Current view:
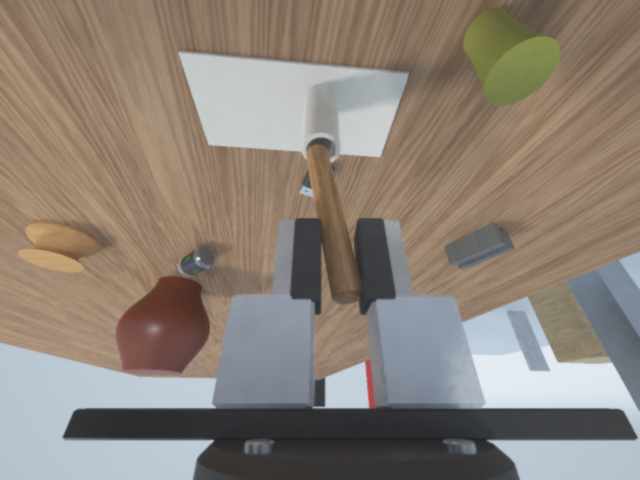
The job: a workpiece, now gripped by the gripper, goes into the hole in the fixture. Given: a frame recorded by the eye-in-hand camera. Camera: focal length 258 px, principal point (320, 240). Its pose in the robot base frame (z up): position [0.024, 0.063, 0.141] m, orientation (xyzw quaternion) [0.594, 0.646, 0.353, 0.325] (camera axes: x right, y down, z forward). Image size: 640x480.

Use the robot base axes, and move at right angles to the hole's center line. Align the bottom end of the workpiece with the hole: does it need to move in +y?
yes
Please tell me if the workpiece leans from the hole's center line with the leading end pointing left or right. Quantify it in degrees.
8° left
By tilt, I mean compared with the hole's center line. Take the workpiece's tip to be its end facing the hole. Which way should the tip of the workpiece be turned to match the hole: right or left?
Right
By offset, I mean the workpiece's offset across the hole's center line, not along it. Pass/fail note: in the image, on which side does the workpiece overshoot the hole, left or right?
Left
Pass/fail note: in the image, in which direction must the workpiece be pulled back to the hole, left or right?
Right
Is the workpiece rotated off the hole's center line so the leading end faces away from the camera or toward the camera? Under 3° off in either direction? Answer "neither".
neither
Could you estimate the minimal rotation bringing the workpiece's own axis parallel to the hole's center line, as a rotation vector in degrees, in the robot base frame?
[8, 1, 0]
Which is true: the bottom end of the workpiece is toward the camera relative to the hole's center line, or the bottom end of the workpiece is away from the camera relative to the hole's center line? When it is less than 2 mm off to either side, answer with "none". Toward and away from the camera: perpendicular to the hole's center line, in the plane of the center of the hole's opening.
none
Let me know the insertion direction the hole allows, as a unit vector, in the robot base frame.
[0.00, 0.00, -1.00]
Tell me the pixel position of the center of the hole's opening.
(321, 150)
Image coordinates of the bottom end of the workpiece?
(316, 152)
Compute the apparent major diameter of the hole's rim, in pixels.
29
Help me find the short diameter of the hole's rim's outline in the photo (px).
24
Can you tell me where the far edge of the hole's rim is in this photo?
(321, 161)
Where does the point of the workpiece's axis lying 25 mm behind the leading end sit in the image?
(325, 192)
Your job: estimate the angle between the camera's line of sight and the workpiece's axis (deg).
39
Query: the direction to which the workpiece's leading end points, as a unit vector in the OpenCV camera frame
[-0.15, -0.83, 0.53]
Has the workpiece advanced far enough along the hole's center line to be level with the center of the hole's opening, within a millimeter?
yes
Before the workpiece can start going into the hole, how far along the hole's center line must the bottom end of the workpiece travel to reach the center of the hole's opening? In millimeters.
0.7 mm
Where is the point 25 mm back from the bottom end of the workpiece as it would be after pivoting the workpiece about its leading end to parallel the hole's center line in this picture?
(316, 193)
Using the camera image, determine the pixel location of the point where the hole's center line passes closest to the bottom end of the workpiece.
(321, 151)
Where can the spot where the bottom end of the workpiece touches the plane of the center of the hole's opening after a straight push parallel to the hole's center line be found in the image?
(316, 151)
